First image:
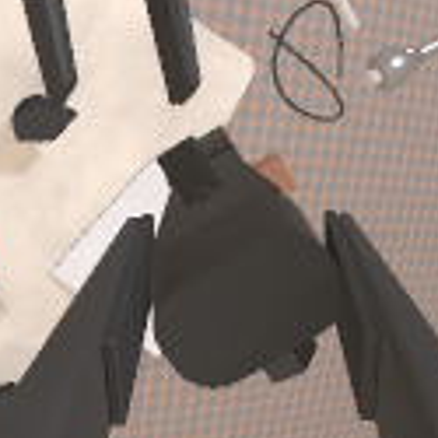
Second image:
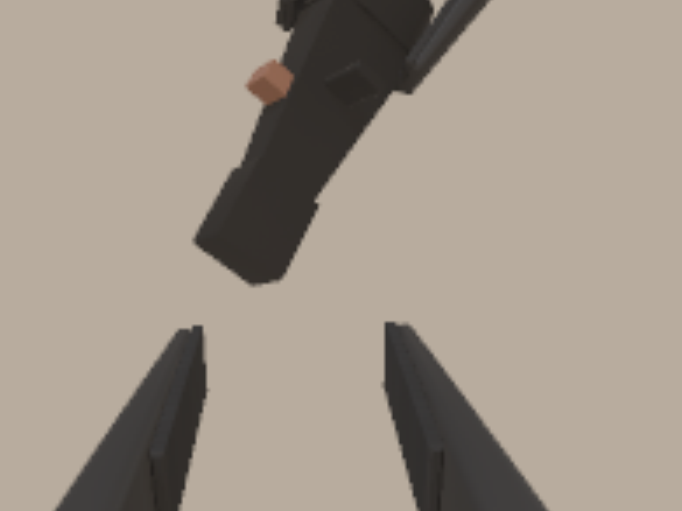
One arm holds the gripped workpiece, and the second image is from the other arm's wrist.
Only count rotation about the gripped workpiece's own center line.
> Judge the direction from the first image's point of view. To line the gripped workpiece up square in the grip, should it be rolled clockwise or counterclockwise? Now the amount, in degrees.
clockwise, 30 deg

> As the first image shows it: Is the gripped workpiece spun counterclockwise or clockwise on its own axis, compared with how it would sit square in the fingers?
counterclockwise

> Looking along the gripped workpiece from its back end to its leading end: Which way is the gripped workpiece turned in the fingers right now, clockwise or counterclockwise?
counterclockwise

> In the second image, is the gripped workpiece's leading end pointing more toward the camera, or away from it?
toward
